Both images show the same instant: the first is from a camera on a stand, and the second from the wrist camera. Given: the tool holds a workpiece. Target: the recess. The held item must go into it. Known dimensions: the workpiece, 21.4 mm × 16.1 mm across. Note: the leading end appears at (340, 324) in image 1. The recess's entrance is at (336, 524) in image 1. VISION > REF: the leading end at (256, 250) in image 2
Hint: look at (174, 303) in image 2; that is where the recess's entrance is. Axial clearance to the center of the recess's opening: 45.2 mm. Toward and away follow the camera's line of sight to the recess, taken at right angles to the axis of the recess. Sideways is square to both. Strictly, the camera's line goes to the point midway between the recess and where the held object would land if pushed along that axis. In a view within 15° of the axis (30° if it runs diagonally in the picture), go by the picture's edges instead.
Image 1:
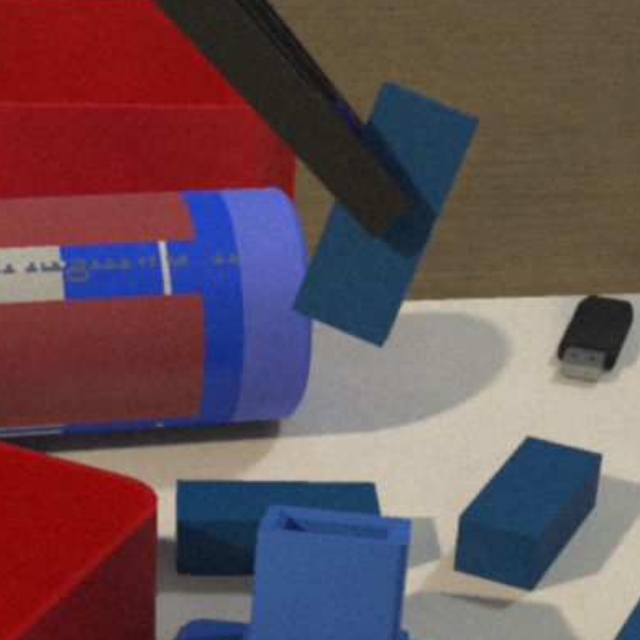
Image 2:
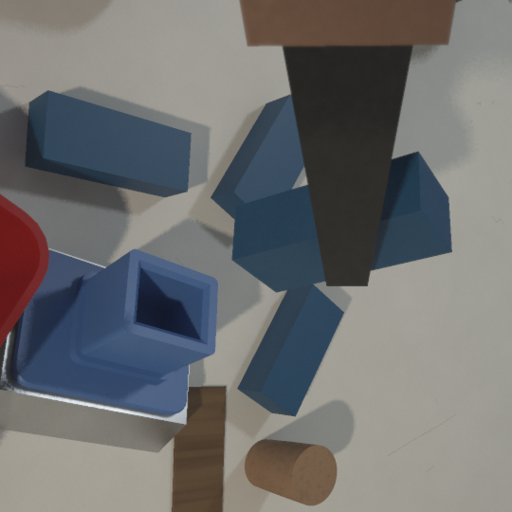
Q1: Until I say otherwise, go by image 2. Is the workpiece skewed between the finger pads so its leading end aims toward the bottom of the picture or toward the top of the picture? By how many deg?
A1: 0°
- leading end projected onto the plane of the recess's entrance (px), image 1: (322, 523)
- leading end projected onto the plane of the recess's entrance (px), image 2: (165, 301)
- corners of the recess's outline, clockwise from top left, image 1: (288, 510), (390, 521), (386, 538), (280, 527)
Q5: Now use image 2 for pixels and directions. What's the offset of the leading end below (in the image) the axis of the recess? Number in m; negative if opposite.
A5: -0.002
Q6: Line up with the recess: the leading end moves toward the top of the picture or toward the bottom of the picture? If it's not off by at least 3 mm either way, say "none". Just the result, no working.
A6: none
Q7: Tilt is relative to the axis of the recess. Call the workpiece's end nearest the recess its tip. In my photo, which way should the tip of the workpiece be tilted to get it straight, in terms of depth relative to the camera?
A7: Away from the camera
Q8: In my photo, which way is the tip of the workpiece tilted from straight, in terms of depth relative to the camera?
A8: Toward the camera
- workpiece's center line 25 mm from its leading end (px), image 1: (383, 218)
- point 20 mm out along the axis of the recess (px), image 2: (211, 283)
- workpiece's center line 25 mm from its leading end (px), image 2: (337, 229)
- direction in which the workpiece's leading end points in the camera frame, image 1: [-0.37, 0.88, 0.30]
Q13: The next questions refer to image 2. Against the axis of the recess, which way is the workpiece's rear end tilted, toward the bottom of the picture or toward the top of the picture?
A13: down
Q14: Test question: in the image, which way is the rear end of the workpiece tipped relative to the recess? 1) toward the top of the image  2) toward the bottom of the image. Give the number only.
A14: 2
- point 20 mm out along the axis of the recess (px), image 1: (344, 437)
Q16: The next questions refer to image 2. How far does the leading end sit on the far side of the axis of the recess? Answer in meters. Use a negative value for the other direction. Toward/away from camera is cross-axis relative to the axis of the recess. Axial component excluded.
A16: -0.003
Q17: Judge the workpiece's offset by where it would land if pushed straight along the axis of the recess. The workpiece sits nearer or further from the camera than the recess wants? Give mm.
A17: Nearer, 3 mm.
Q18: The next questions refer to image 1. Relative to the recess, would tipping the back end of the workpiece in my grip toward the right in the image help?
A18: No
